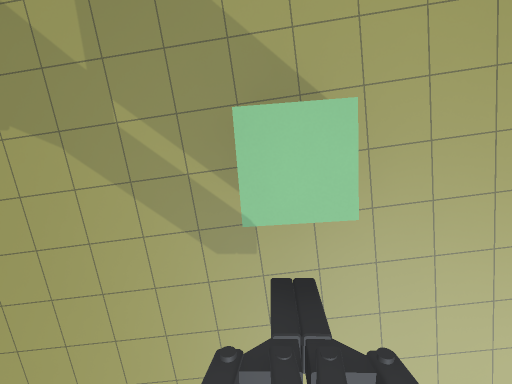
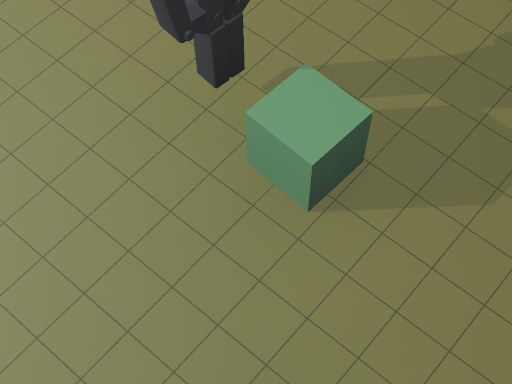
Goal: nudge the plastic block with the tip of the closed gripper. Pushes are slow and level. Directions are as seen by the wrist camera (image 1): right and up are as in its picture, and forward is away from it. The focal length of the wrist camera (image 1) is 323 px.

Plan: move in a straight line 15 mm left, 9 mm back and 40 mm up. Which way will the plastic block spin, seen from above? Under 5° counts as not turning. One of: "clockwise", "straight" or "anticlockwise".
clockwise
